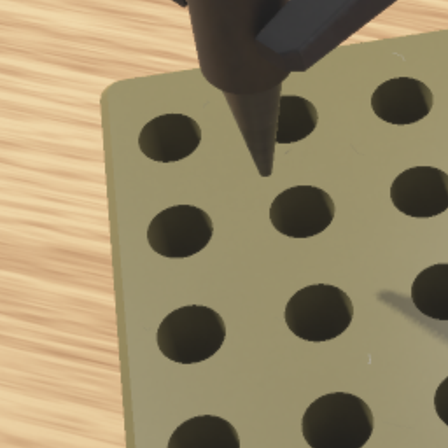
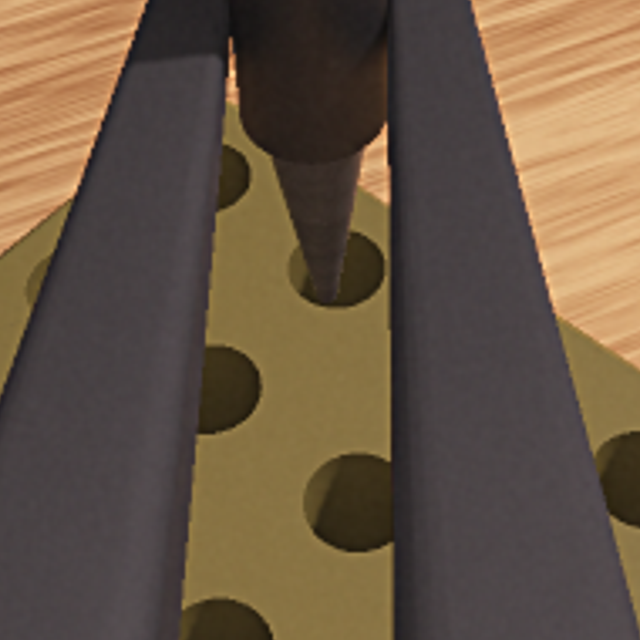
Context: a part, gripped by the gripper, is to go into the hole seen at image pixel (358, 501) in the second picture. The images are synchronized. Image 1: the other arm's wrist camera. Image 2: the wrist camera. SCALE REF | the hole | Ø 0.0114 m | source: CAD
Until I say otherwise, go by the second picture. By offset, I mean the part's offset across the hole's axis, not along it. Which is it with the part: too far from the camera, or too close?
Too far from the camera, 9 mm.

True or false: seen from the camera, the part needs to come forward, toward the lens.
True

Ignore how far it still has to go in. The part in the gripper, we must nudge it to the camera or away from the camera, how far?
To the camera, 9 mm.

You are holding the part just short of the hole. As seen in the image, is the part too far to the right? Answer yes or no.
No

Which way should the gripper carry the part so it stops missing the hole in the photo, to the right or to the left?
It should carry it to the right.

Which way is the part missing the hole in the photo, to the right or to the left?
It's missing it to the left.

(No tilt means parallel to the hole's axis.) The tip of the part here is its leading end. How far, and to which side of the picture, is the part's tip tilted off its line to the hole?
1.6° to the right

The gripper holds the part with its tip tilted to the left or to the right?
The tip is tilted to the right.

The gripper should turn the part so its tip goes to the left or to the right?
So the tip goes to the left.
